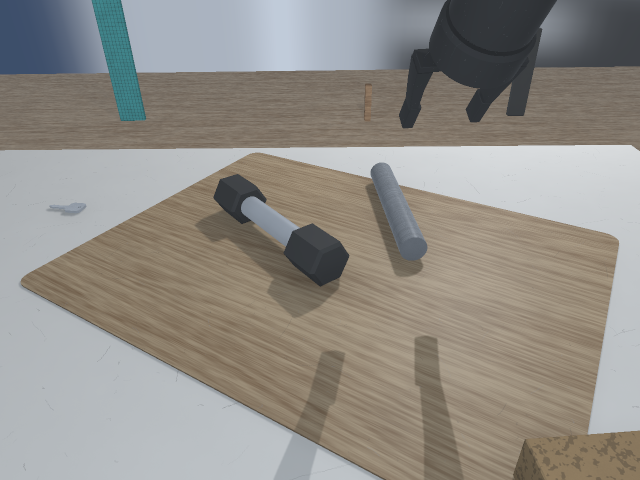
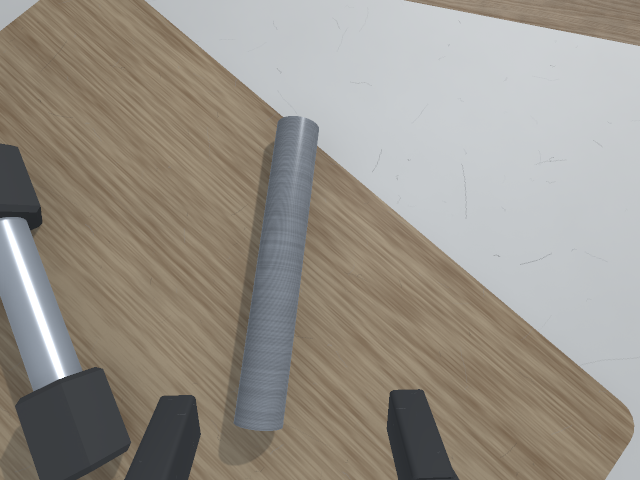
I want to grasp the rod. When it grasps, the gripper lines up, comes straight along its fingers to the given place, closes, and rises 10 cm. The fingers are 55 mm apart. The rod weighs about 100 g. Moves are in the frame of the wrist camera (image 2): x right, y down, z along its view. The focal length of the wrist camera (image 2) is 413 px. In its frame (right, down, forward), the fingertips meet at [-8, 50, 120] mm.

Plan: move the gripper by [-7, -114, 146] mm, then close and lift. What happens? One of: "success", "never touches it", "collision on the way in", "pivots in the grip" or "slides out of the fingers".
success

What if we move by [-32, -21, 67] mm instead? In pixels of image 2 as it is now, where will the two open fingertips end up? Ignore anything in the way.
[170, 307] and [292, 304]

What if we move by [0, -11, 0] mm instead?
[198, 377] and [387, 372]

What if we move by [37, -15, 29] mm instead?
[325, 339] and [476, 336]
